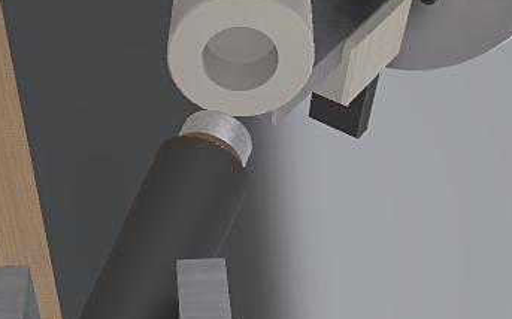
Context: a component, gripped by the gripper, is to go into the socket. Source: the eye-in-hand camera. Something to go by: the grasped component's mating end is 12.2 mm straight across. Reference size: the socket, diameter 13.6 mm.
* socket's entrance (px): (239, 60)
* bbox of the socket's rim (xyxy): [201, 26, 278, 91]
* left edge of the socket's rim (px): (201, 59)
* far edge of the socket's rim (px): (238, 91)
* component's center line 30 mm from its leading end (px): (153, 275)
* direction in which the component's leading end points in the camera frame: [0.35, -0.78, 0.51]
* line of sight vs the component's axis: 50 degrees
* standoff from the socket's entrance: 14.3 mm
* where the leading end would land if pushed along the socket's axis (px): (221, 83)
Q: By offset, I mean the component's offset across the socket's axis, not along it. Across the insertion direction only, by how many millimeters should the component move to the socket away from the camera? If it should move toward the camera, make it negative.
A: -5.2 mm
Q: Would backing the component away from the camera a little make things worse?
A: Yes
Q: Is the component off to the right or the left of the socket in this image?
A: The left
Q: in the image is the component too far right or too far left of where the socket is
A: too far left
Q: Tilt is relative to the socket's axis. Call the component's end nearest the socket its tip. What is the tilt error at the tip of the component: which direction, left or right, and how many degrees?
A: Right, 17°
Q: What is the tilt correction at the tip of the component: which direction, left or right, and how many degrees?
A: Left, 17°
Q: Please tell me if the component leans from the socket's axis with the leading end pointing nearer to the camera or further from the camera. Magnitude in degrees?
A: nearer, 7 degrees
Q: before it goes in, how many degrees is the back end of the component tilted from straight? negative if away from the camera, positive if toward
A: -7°
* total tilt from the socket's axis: 18 degrees
